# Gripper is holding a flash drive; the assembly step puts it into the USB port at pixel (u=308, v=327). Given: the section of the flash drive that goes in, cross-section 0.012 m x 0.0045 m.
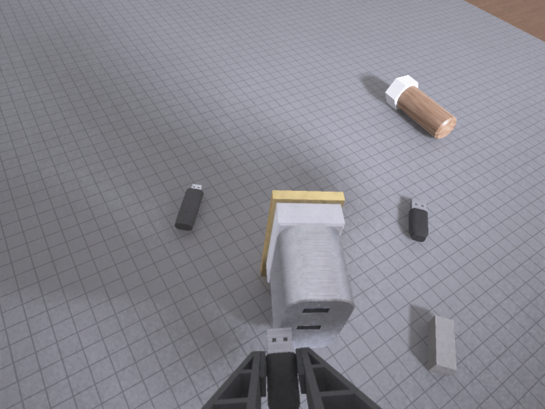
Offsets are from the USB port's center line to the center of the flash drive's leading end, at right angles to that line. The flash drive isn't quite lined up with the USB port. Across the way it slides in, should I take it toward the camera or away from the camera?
away

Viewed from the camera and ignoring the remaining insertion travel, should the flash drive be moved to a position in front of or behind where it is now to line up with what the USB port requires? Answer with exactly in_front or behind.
behind

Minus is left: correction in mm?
15 mm

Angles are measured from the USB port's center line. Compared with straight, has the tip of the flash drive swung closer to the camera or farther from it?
closer

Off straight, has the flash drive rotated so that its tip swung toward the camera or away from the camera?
Toward the camera

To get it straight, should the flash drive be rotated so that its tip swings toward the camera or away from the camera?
Away from the camera
